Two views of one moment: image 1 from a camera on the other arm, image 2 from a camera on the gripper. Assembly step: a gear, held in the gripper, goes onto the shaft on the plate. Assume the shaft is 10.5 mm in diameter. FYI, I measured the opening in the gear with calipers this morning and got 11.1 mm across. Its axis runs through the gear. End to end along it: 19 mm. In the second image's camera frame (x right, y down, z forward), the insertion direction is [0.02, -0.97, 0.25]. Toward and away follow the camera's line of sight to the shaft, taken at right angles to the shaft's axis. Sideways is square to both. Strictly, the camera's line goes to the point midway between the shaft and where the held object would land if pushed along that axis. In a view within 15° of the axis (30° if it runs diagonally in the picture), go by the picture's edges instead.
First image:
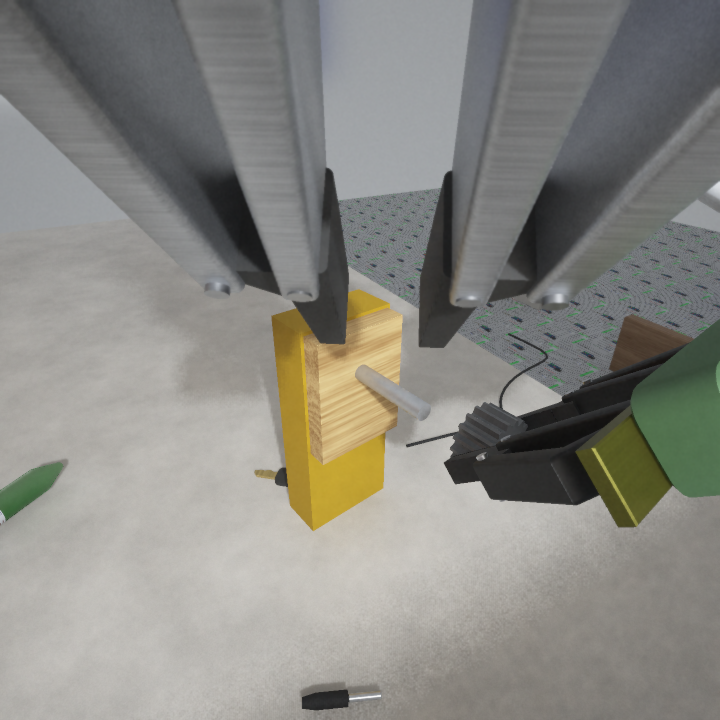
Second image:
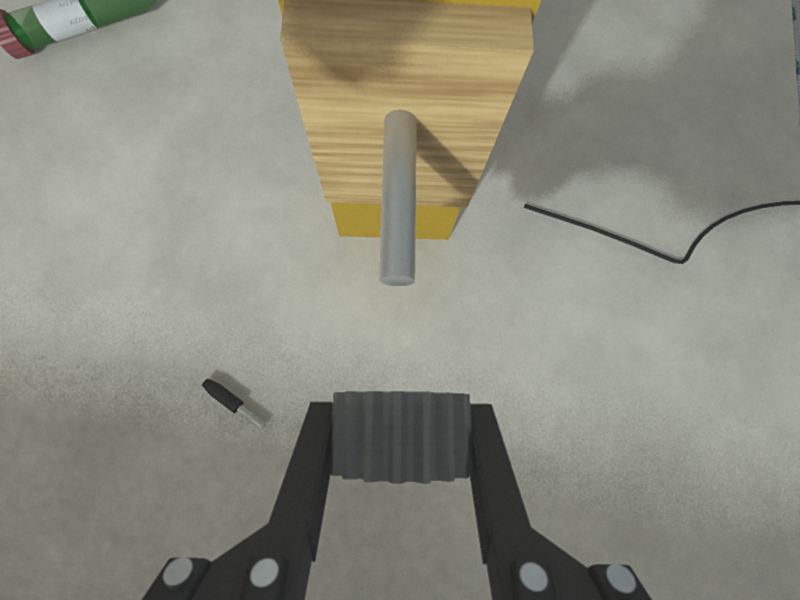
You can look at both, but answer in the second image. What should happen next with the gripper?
Shift the gear 1.8 mm left and 4.4 mm away from the camera. Then slide it straight on.
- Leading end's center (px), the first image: (473, 433)
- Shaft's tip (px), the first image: (424, 412)
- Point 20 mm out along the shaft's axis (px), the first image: (452, 430)
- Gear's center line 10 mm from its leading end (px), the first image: (489, 443)
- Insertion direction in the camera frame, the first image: [-0.63, -0.39, 0.67]
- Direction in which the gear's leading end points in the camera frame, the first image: [-0.63, -0.39, 0.67]
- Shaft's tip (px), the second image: (397, 281)
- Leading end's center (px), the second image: (401, 393)
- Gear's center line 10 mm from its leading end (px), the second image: (401, 433)
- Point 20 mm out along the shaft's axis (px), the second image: (395, 349)
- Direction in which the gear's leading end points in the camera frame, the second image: [0.01, -0.97, 0.25]
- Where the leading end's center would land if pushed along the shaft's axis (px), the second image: (403, 276)
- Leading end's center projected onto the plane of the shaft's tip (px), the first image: (427, 404)
